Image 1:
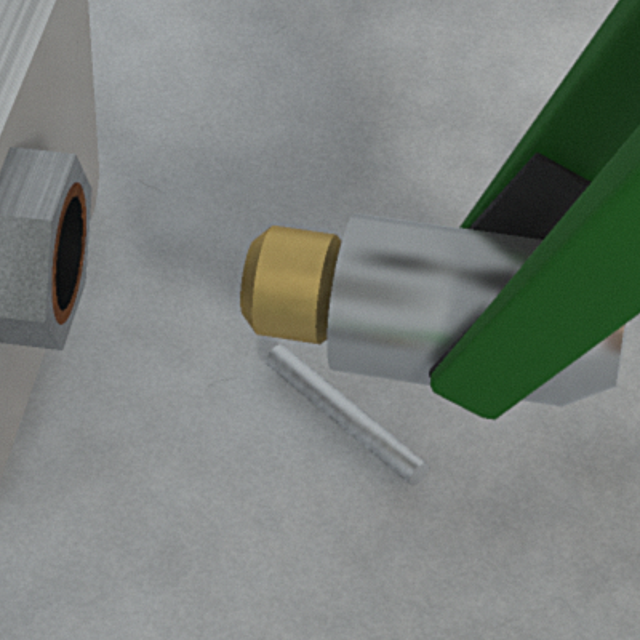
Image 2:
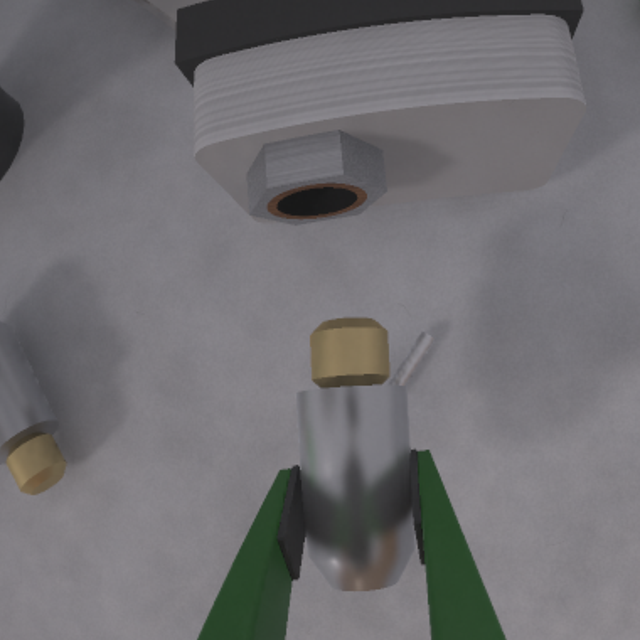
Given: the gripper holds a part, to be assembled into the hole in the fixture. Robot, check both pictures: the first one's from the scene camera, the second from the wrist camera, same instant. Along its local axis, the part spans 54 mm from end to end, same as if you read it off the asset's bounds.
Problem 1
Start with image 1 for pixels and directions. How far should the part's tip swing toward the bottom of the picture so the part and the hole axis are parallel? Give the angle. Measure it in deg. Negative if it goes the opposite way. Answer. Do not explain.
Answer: +2
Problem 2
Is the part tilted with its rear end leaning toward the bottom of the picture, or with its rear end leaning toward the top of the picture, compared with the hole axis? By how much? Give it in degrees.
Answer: Down, 2°
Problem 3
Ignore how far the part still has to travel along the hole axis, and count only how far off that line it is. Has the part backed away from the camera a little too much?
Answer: Yes
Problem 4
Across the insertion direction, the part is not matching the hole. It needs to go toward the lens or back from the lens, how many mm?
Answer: Toward the lens, 5 mm.
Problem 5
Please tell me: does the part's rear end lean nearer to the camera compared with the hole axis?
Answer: Yes
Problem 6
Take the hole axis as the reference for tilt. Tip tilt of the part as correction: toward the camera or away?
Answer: As correction, the tip should be tilted 4° toward the camera.
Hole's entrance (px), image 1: [69, 253]
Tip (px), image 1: [249, 277]
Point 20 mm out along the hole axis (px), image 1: [205, 269]
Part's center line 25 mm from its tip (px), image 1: [420, 303]
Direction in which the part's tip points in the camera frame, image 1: [-0.97, -0.15, 0.21]
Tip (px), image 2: [348, 322]
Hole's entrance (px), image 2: [317, 202]
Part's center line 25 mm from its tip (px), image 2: [354, 443]
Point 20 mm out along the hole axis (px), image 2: [326, 294]
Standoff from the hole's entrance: 26 mm
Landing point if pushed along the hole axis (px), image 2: [335, 205]
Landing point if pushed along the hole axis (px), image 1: [76, 257]
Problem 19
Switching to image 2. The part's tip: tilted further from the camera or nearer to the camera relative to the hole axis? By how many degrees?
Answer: Further, 1°
